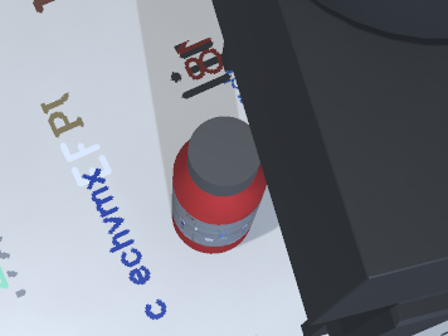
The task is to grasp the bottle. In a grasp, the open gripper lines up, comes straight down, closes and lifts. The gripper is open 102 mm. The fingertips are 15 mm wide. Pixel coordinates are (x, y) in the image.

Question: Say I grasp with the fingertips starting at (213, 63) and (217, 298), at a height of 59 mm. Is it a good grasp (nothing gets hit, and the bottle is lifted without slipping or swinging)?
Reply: Yes.
